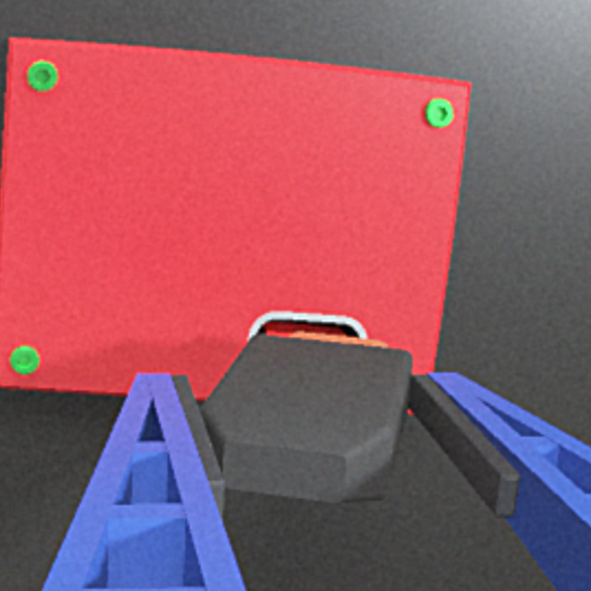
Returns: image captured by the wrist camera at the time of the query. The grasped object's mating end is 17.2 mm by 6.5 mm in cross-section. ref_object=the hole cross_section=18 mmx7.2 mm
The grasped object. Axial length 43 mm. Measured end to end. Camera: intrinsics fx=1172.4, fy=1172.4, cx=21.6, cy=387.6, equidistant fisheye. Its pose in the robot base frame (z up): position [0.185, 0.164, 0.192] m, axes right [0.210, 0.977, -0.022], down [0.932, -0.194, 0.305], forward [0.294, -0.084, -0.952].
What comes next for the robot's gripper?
Tilt the grasped object's tail end 21 degrees right and 3 degrees up in the image, pivoting on its leading end. Turn it 4 degrees clockwise, as seen from its tail end. Shift the grasped object 3.2 mm down in the image. Then guide it straight in.
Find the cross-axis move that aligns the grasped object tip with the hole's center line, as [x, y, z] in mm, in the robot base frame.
[3.1, -0.6, 0.0]
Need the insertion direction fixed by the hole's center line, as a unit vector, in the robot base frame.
[0.00, 0.00, -1.00]
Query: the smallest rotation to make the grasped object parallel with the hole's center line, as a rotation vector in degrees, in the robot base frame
[-21, 2, 0]
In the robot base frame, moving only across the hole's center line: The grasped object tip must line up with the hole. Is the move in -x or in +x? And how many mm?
+x, 3.1 mm
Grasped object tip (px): (337, 356)
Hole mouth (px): (308, 341)
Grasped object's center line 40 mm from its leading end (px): (288, 460)
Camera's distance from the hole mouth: 19.4 cm
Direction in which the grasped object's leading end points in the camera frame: [0.38, -0.33, 0.86]
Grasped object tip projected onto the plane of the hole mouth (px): (309, 322)
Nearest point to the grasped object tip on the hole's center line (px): (335, 377)
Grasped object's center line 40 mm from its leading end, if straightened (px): (416, 453)
